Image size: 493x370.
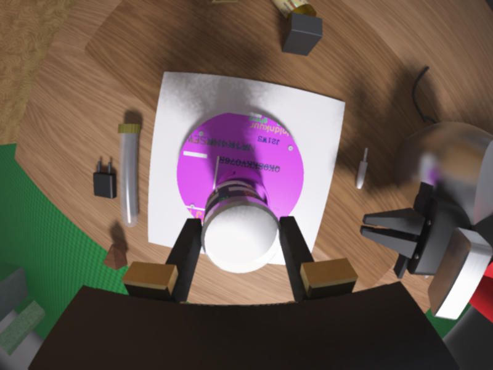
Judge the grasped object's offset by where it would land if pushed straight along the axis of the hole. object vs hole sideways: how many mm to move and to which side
4.7 mm, right
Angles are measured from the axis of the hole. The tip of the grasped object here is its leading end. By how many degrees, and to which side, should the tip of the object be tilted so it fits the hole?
7.7° to the right
